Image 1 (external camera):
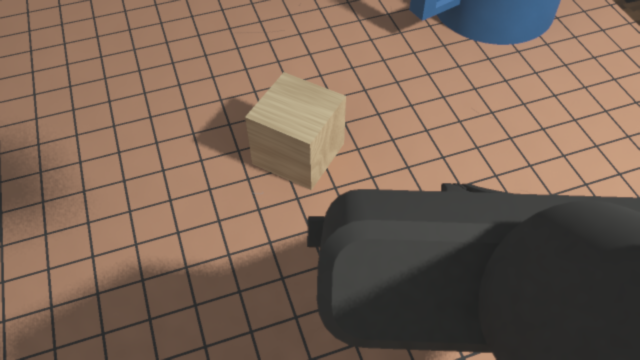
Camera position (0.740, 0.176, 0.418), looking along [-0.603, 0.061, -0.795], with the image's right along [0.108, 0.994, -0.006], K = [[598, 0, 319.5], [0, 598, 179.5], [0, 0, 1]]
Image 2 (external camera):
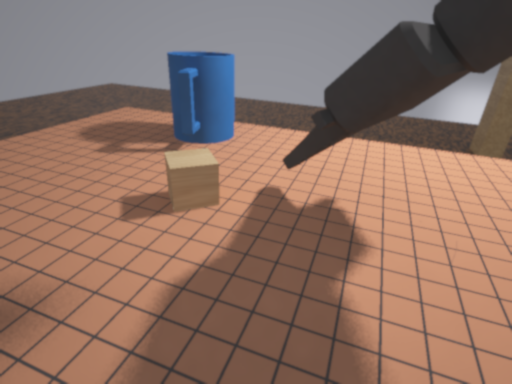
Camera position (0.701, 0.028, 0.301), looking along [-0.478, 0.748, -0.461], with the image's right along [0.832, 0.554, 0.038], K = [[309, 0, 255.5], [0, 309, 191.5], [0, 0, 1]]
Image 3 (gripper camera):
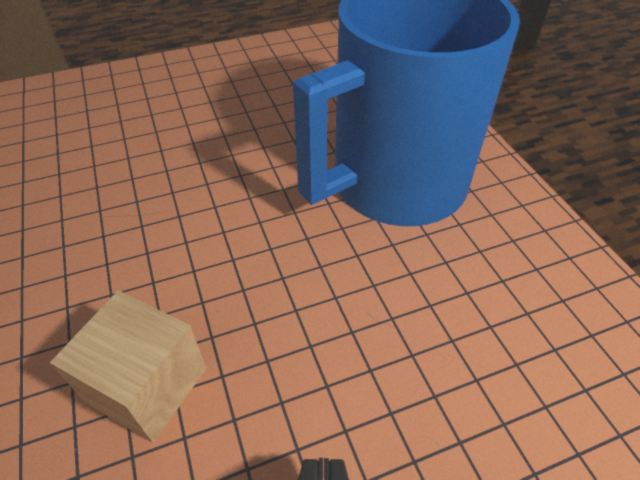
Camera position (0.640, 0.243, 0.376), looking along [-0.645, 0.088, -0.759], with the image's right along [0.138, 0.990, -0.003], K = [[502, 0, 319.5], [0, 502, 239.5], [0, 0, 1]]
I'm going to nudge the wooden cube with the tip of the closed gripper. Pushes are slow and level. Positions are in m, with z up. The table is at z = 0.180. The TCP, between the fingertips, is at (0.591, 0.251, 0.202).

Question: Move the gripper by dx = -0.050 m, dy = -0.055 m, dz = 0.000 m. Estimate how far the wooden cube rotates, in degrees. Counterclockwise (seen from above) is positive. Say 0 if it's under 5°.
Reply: 18

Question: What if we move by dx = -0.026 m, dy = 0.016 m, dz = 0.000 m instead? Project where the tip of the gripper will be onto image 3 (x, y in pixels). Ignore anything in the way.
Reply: (357, 390)

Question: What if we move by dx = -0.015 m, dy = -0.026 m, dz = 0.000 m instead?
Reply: (242, 436)

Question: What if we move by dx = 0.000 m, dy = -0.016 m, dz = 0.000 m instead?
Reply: (273, 479)
